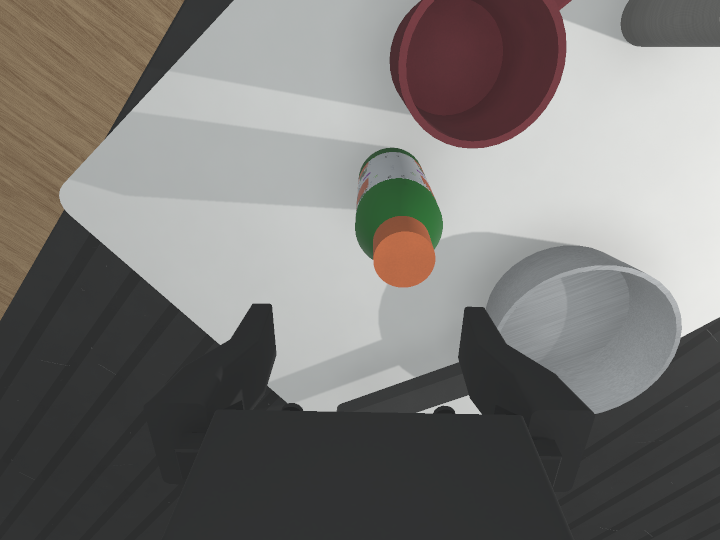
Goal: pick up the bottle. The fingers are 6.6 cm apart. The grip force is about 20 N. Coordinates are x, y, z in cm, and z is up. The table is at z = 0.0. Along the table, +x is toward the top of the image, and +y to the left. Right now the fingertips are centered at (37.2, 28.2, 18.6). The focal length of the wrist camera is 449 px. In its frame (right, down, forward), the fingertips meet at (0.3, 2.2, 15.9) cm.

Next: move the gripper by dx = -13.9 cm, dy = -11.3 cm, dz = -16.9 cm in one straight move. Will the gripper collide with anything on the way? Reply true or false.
true

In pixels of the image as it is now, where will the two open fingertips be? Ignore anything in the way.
(463, 356) and (543, 358)
